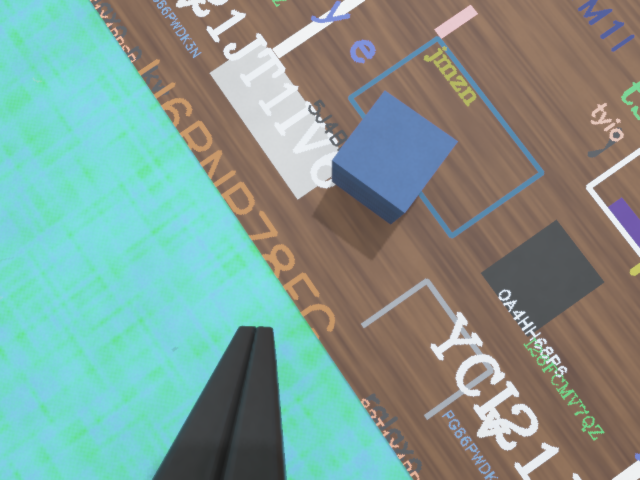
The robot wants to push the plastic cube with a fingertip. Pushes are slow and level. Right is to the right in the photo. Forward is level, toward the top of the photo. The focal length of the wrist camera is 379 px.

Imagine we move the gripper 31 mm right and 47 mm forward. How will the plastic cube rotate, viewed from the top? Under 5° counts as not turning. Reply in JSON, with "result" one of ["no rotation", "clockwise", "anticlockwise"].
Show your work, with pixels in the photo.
The push goes from [258, 335] to [366, 171].
In the photo, it goes mostly up.
The center of mass is at [387, 163]. Projected to the push's height, it's at [385, 168].
The push's line passes left of the center of mass.
Pushing up, left of the center of mass, turns it clockwise.
Answer: {"result": "clockwise"}

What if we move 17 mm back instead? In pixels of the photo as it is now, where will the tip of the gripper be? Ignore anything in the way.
[257, 398]
